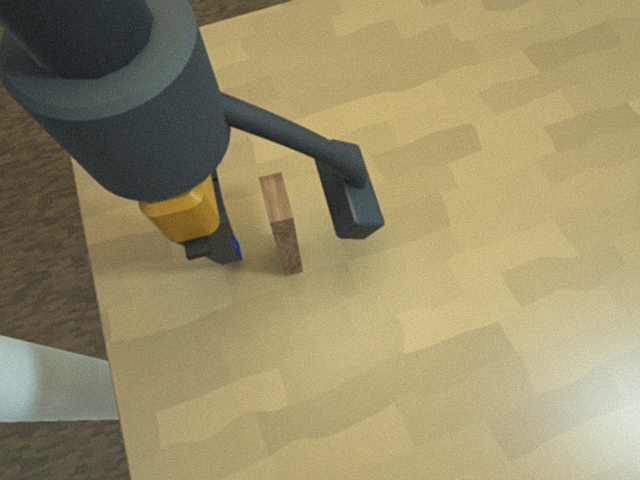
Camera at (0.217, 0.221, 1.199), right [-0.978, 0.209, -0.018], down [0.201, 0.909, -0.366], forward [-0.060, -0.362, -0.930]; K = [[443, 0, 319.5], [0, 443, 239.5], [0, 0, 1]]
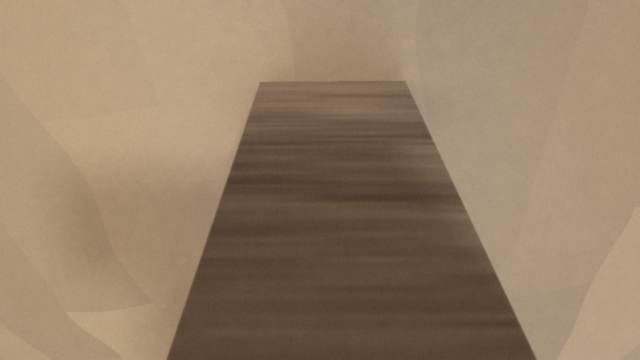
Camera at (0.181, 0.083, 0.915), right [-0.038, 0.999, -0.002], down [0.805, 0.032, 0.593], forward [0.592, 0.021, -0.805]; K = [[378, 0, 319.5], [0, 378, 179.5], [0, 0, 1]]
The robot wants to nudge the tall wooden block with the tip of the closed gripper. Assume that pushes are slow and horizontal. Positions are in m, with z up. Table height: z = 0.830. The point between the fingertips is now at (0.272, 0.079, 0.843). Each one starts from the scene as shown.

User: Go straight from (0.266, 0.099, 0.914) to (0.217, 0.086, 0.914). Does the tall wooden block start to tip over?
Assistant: Yes

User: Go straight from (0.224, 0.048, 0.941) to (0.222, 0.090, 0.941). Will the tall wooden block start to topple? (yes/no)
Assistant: yes

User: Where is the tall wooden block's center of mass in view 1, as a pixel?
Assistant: (284, 231)
